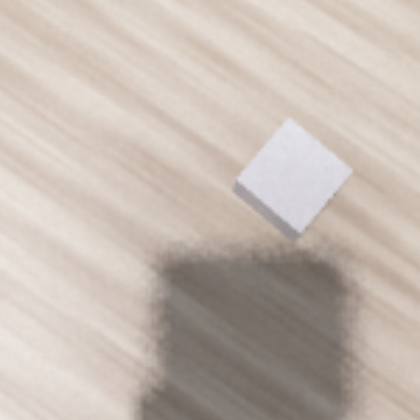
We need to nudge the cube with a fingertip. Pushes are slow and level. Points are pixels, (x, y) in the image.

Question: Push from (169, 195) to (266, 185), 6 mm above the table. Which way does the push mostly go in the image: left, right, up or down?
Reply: right

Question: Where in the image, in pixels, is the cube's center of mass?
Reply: (290, 181)

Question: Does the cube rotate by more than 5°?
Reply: No.
